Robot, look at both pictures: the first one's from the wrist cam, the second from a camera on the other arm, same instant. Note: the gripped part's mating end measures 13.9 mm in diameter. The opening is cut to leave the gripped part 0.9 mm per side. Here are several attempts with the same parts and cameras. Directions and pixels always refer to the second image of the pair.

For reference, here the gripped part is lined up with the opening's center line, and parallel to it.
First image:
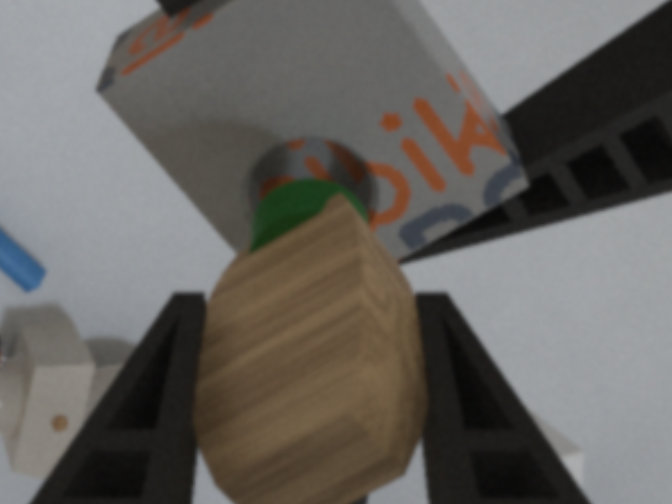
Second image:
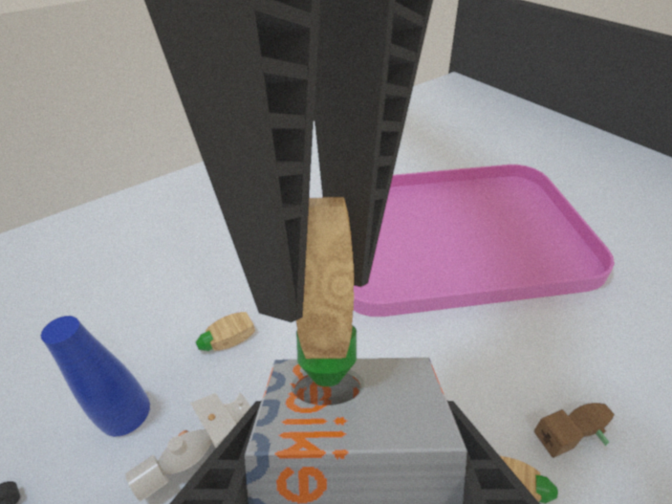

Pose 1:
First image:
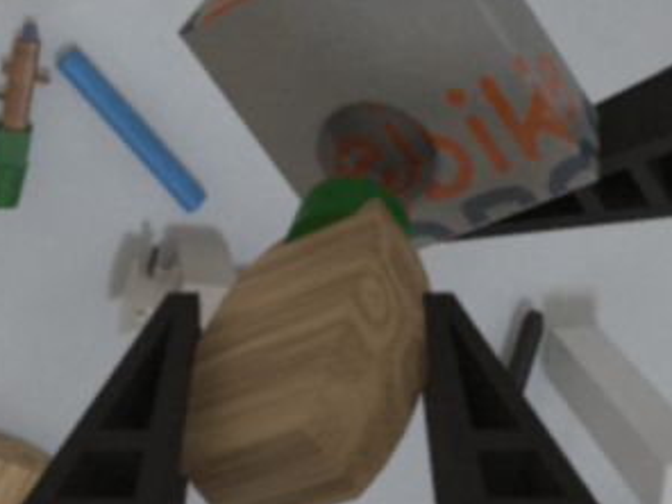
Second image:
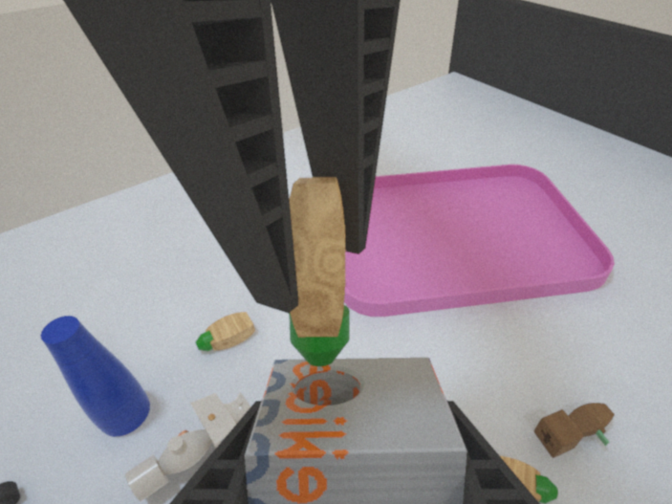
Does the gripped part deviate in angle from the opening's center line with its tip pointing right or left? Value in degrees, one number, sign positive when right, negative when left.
0.0
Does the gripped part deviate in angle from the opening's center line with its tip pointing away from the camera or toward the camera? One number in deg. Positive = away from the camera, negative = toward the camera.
0.0
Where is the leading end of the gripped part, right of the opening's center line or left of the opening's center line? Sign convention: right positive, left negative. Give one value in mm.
-1.5
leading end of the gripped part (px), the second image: (320, 360)
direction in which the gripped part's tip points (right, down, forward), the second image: [0.00, 0.97, 0.25]

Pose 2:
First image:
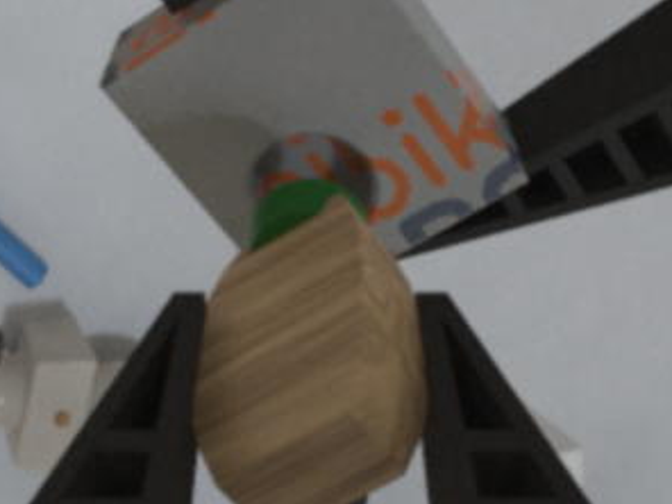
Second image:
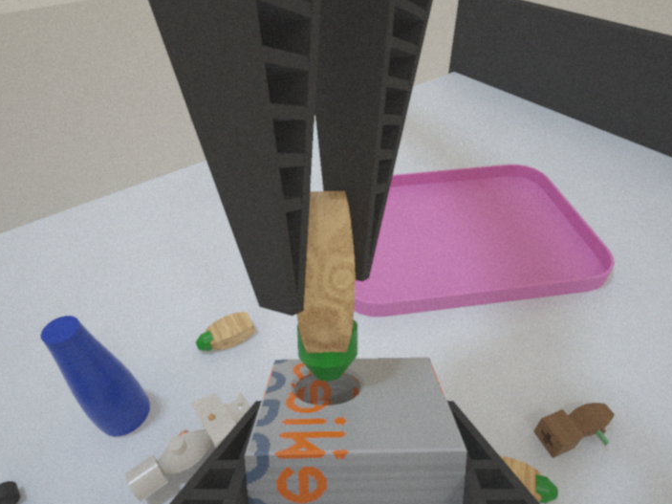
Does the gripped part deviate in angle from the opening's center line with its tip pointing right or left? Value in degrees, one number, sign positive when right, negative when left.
0.0
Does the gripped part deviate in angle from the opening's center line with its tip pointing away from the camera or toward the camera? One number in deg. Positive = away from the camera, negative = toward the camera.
0.1
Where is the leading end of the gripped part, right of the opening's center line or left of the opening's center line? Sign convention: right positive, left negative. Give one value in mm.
0.2
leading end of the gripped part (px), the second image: (328, 374)
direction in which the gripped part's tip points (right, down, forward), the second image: [0.00, 0.97, 0.25]

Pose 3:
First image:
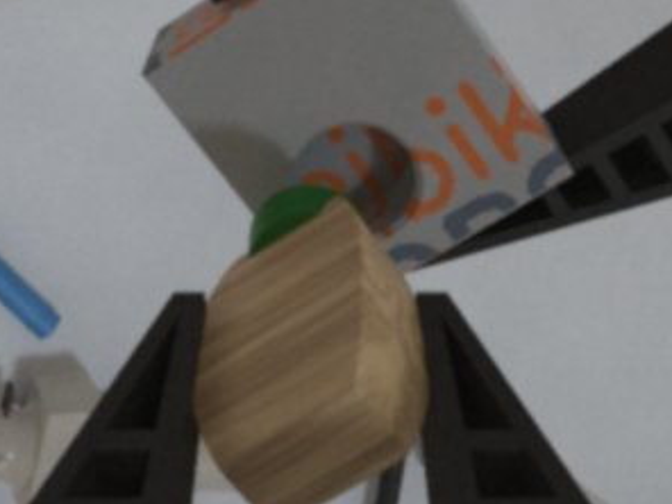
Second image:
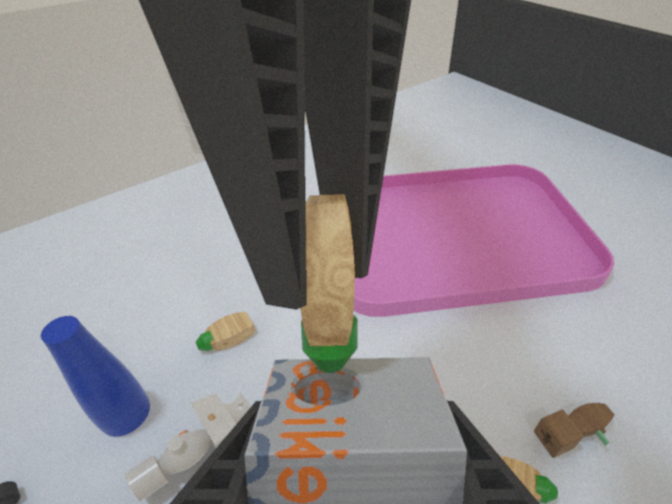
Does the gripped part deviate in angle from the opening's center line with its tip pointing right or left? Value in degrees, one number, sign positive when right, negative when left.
0.5
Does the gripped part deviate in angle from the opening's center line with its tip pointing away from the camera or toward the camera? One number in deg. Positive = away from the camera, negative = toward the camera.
0.8
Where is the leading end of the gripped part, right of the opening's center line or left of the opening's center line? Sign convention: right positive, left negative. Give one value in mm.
0.8
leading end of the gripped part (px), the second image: (330, 366)
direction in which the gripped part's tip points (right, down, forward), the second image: [0.01, 0.96, 0.27]

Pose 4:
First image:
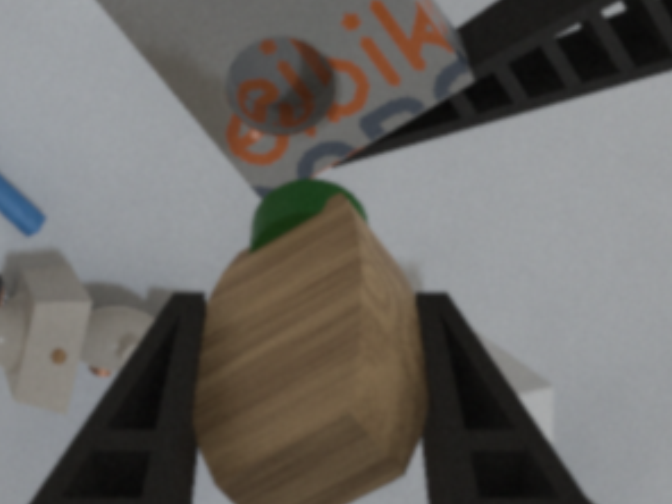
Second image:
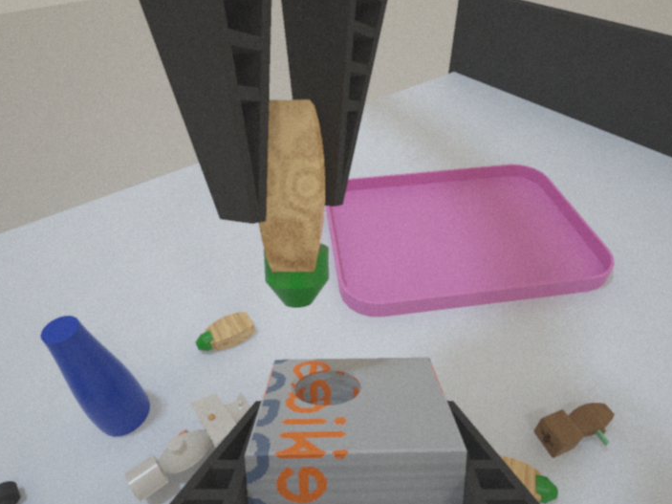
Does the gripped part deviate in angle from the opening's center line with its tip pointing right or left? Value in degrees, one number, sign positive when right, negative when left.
0.0
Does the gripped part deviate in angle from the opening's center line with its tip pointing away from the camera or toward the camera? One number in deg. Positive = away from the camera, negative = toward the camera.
-0.1
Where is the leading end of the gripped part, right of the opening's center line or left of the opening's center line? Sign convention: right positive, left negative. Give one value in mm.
-6.1
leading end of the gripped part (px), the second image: (298, 302)
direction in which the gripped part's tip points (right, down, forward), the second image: [0.00, 0.97, 0.25]

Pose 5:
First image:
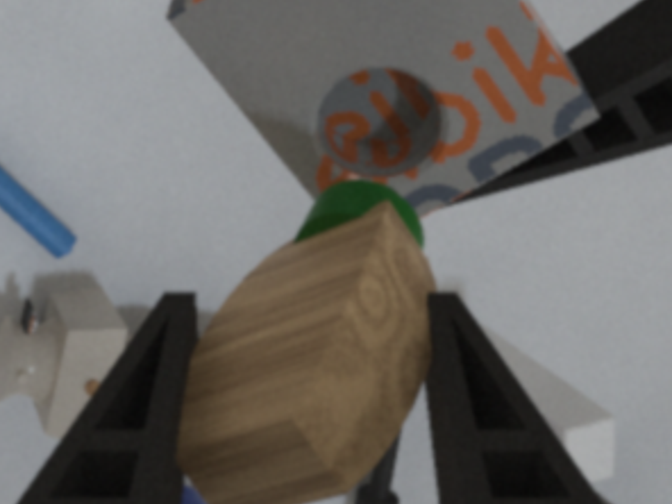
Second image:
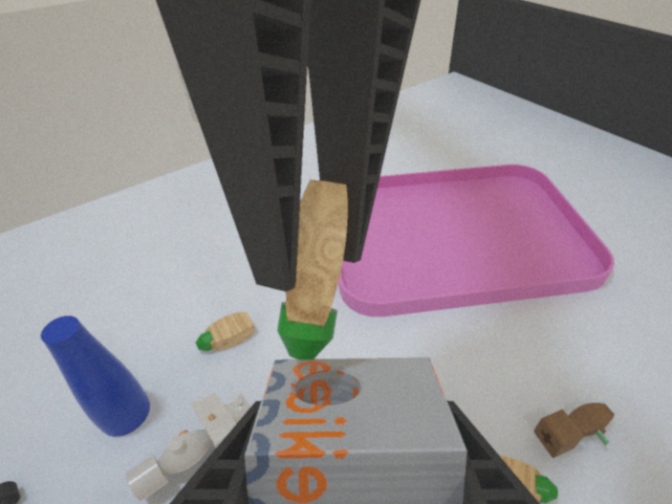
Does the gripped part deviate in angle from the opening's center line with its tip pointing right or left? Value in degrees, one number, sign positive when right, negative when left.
-10.5
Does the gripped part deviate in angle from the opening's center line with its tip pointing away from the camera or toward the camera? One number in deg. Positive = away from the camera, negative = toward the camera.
-14.8
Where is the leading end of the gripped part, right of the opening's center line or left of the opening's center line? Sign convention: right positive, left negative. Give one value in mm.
-6.0
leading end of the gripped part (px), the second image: (301, 356)
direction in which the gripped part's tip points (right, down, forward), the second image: [-0.15, 0.99, -0.02]
